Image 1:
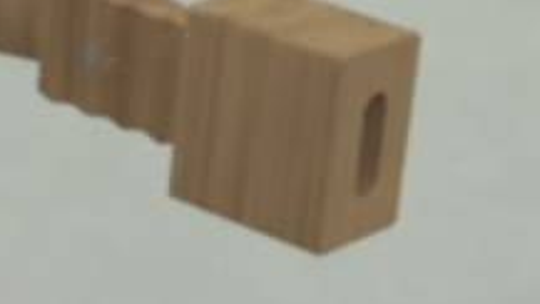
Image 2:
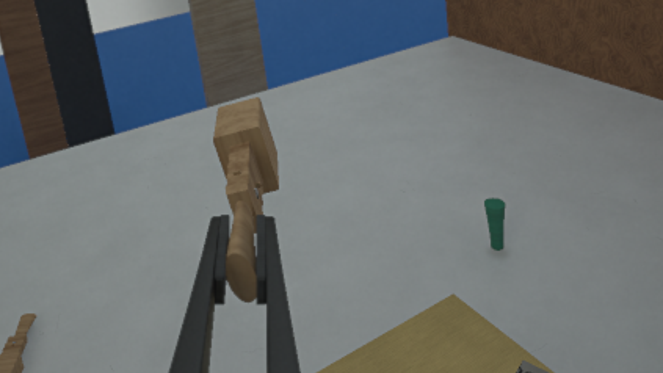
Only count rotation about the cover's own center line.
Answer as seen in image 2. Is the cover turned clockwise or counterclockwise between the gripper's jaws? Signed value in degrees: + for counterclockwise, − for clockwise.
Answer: +16
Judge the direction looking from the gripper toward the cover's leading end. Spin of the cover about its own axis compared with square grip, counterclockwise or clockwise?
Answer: counterclockwise
